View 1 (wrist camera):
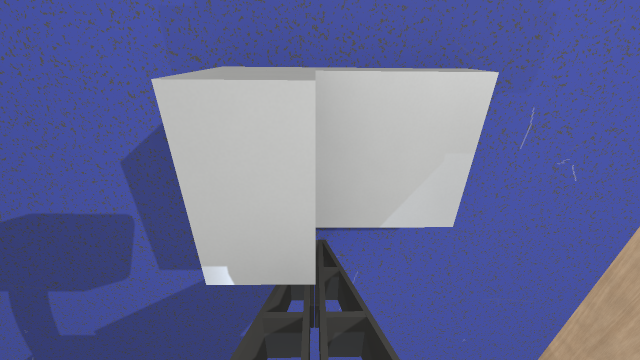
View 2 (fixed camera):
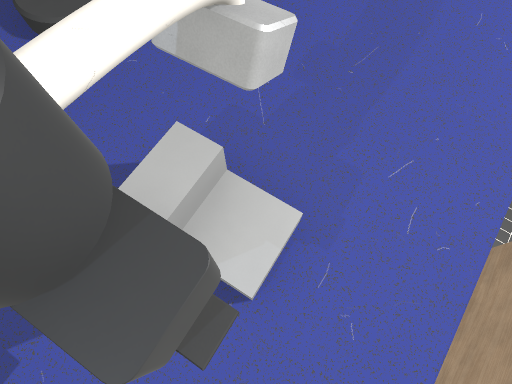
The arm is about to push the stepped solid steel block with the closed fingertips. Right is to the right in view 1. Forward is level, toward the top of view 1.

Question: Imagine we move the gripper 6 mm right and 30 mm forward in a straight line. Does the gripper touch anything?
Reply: Yes
